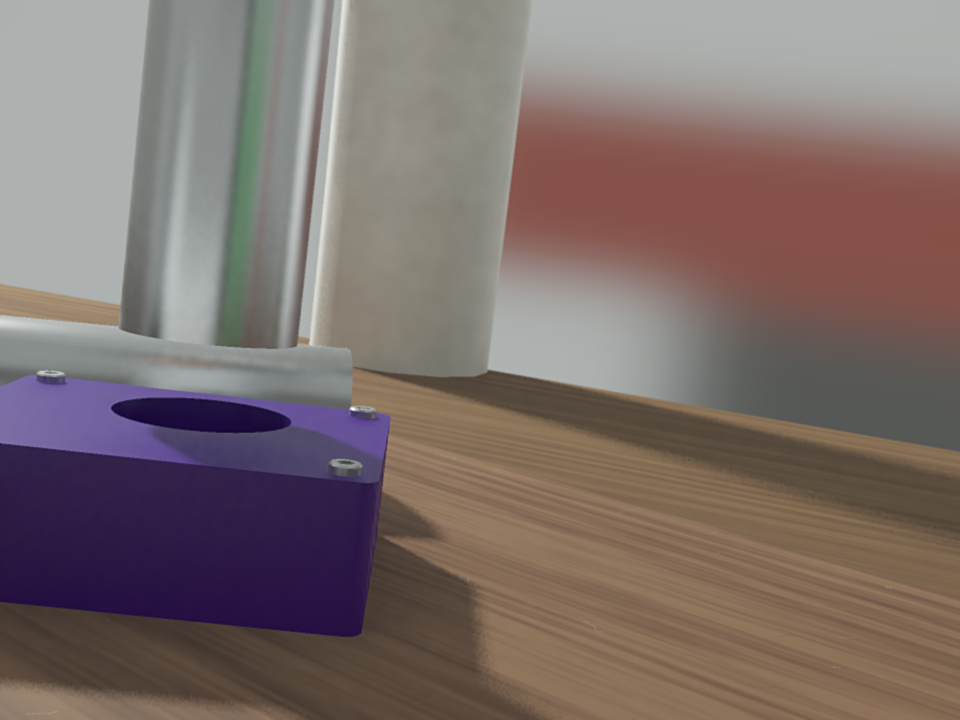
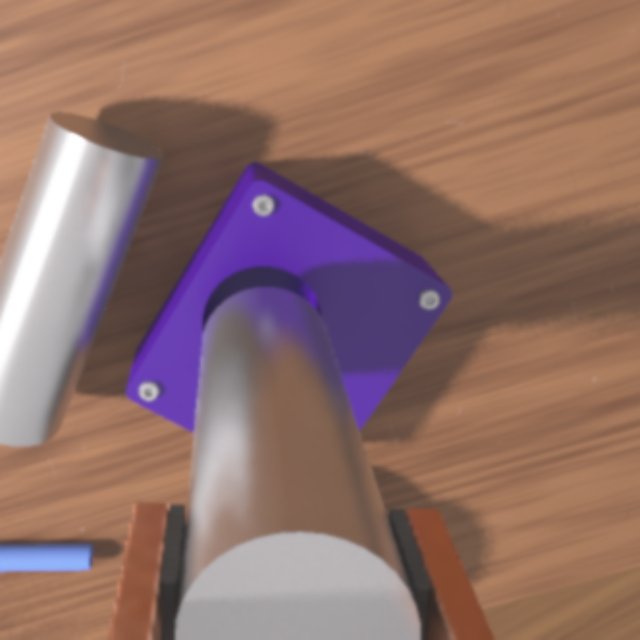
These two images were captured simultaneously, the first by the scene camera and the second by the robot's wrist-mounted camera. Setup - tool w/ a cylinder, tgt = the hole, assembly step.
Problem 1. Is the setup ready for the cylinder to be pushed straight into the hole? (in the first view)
Yes. It's lined up and straight, so slide it straight in.
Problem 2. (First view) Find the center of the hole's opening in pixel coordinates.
(202, 414)
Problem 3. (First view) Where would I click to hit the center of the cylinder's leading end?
(209, 336)
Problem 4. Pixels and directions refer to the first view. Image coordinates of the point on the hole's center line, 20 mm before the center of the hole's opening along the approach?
(213, 306)
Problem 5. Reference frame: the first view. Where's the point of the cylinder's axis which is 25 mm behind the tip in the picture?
(223, 198)
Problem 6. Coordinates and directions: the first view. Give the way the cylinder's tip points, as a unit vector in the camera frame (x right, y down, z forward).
[-0.12, 0.99, 0.09]
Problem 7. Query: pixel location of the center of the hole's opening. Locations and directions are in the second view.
(262, 322)
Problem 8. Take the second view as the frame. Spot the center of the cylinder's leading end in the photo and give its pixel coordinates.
(265, 347)
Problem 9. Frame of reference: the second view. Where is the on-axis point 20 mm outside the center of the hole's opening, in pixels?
(267, 357)
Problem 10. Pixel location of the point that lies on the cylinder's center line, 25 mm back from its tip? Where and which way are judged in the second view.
(271, 398)
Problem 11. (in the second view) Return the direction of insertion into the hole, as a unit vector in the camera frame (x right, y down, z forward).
[0.00, -0.22, 0.98]
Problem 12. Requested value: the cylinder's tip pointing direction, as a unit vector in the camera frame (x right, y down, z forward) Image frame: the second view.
[0.02, -0.20, 0.98]
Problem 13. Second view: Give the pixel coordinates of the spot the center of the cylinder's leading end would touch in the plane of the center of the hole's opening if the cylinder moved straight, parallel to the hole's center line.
(261, 323)
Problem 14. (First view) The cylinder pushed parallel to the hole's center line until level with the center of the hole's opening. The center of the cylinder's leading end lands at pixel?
(202, 414)
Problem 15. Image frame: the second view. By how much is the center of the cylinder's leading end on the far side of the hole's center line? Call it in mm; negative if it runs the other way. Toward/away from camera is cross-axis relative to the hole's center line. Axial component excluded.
0.1
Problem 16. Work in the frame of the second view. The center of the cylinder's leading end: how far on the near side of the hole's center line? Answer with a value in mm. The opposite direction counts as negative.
-0.1
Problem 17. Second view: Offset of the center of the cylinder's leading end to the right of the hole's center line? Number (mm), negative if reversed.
-0.1
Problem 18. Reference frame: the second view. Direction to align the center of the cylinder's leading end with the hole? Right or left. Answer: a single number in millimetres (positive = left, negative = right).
-0.1
